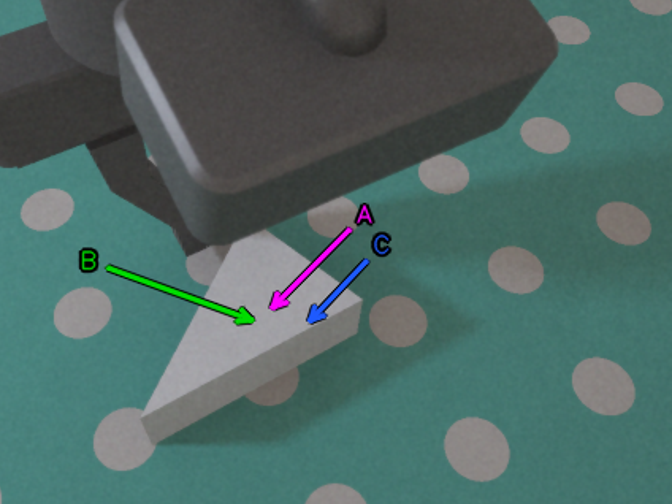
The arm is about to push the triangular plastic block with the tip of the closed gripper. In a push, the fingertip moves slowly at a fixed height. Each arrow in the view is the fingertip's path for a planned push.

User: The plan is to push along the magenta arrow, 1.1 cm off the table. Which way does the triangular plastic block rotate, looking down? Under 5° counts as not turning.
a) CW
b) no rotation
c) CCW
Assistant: b
